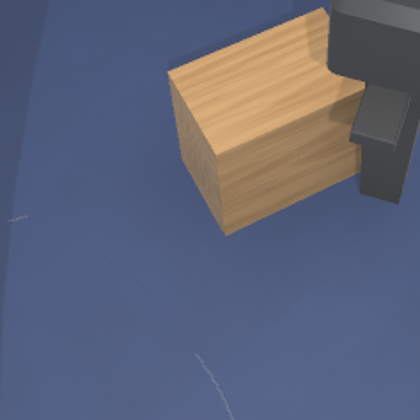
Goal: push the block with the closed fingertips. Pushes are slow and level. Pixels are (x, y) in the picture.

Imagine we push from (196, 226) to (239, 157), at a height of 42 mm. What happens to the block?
It slides along with almost no turn.
